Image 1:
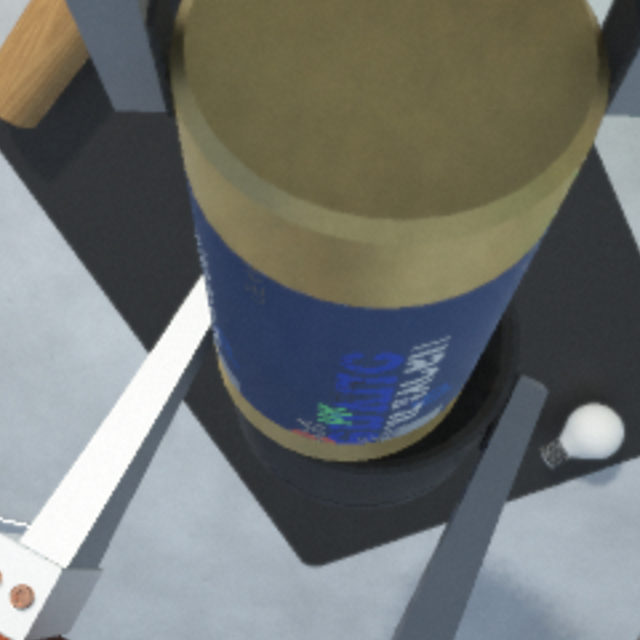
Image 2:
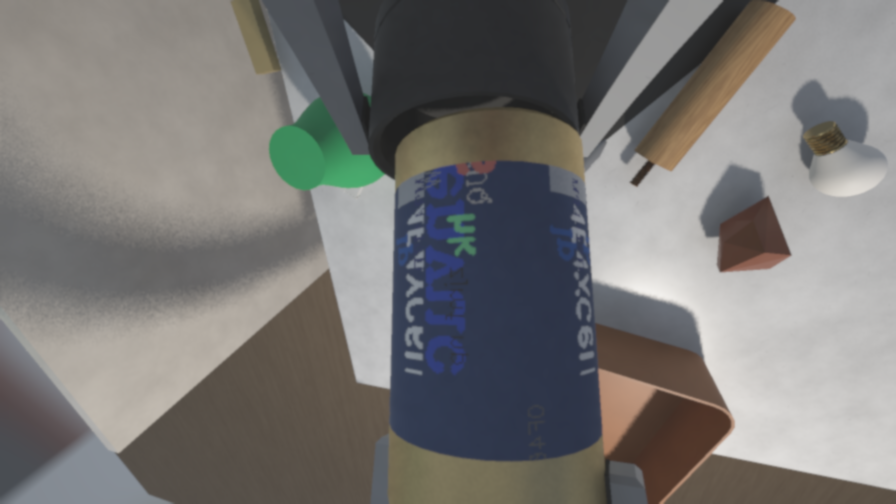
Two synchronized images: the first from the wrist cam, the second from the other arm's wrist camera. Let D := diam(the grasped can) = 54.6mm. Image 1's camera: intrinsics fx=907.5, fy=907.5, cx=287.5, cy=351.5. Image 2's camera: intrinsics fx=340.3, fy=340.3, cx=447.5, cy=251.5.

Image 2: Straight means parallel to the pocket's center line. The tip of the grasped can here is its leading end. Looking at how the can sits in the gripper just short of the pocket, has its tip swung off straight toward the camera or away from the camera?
Its tip has swung 3° toward the camera.
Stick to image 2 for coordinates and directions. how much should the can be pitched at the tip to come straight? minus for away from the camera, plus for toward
-3°
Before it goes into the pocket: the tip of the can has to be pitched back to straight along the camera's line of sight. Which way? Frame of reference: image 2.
Away from the lens
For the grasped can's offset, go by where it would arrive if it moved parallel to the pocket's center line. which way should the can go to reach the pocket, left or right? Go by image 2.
left
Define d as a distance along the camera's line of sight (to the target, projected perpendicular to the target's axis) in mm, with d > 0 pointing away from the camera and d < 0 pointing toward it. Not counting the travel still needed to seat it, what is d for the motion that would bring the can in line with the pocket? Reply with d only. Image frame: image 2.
6.1
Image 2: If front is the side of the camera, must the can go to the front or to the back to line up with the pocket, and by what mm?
To the back, 6.1 mm.
